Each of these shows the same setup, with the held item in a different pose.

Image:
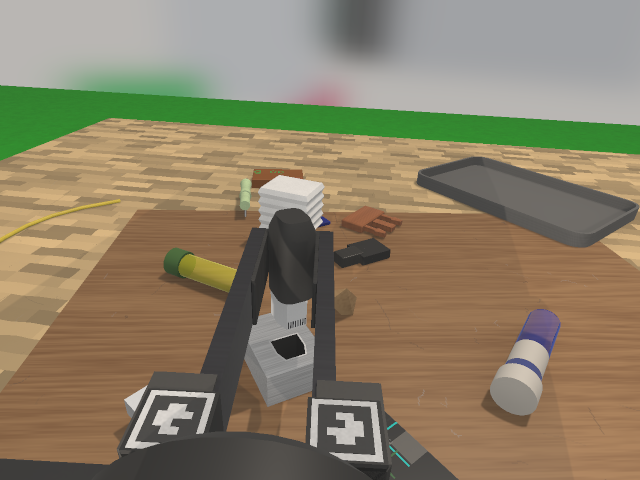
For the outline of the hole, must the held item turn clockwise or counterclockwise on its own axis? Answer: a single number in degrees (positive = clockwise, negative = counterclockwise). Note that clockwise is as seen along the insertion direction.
0.0
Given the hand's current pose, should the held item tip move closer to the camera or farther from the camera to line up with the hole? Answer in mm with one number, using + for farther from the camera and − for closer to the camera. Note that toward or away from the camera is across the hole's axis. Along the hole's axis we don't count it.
0.0
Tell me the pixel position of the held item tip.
(290, 318)
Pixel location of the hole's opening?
(289, 347)

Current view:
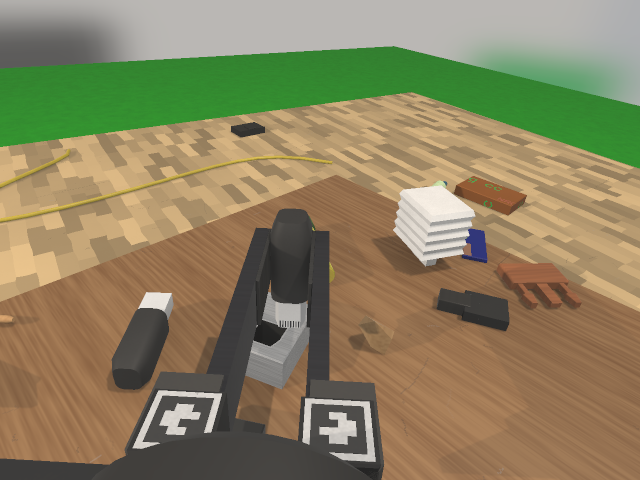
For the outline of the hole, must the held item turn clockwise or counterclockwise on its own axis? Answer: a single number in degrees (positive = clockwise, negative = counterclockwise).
19.7
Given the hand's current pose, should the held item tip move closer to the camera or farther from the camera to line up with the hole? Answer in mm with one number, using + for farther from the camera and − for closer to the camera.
5.4
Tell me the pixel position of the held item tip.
(290, 318)
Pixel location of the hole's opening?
(268, 333)

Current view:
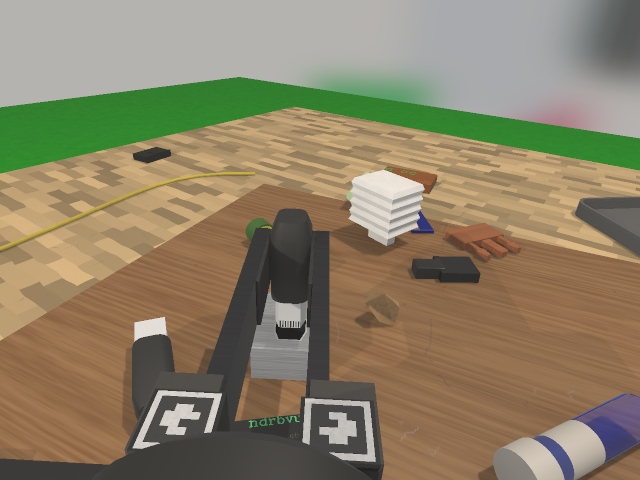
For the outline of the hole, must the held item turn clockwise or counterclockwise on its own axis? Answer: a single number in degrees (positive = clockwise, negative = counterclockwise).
0.0
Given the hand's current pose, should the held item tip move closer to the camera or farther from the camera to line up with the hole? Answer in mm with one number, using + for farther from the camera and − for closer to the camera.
0.0
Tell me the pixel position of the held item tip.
(290, 318)
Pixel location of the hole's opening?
(290, 328)

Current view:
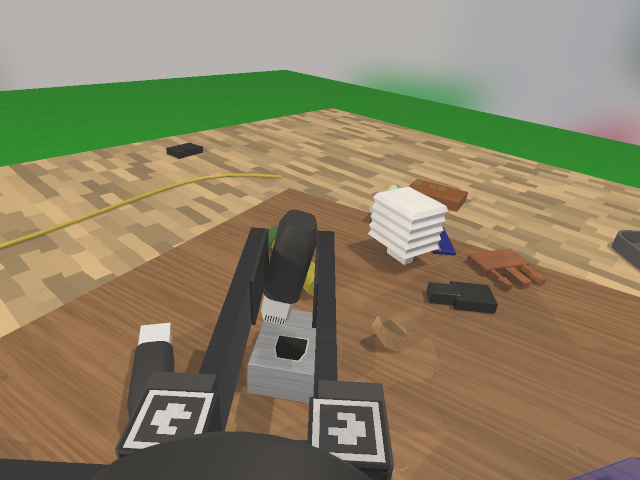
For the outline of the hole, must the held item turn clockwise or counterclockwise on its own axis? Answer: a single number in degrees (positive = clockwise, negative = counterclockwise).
6.1
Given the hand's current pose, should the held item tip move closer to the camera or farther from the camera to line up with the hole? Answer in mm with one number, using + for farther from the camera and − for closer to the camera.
-8.4
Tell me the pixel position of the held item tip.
(275, 312)
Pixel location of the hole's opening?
(290, 348)

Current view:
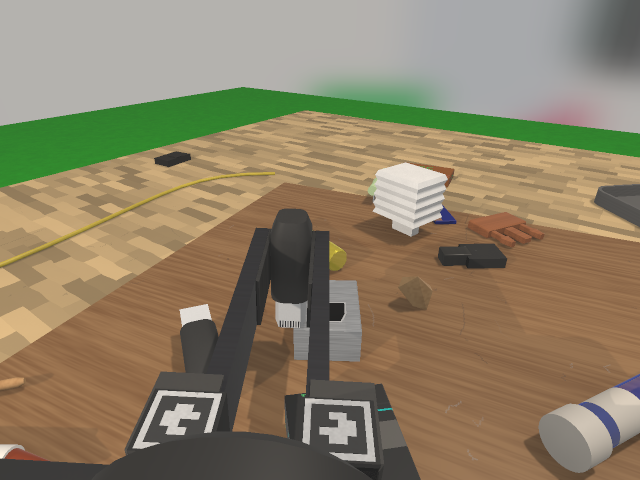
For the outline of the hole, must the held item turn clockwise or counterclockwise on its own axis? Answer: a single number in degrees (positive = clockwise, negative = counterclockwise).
0.0
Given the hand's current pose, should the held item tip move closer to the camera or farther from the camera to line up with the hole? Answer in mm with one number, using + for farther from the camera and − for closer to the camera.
9.2
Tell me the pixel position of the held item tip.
(290, 318)
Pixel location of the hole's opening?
(330, 311)
